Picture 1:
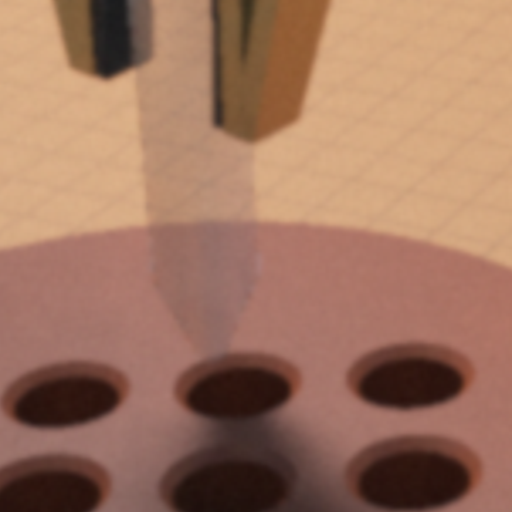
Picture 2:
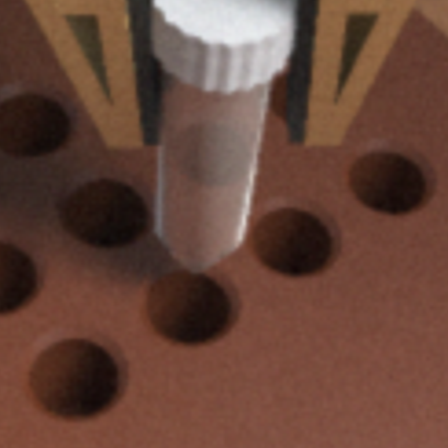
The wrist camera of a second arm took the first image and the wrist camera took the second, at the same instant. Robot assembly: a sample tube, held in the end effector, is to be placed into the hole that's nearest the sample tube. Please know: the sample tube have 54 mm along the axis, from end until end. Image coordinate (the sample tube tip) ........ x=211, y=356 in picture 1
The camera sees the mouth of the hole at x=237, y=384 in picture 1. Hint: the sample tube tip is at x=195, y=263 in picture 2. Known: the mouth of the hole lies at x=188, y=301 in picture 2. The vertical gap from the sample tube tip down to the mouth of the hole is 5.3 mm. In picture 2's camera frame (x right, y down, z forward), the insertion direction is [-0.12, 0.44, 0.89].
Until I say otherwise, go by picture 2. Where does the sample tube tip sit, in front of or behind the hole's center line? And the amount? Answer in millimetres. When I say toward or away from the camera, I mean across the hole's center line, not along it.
behind, 3.2 mm
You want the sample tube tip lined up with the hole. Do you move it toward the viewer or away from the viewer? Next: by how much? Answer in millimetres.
toward, 3.2 mm
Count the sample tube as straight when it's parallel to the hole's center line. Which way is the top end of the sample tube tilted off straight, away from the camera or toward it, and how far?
Toward the camera, 2 degrees
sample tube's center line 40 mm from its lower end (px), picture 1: x=189, y=27
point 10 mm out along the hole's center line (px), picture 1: x=229, y=310
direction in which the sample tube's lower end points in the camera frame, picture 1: [0.01, 0.86, 0.51]
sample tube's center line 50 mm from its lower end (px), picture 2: x=223, y=12
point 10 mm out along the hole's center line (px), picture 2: x=194, y=265
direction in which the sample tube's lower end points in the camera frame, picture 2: [-0.09, 0.41, 0.91]
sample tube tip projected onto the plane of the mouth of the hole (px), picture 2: x=192, y=283
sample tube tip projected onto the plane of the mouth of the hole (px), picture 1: x=216, y=395
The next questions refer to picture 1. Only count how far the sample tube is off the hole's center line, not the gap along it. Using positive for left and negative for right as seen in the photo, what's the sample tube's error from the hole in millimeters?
+2.6 mm
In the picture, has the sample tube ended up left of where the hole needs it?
Yes
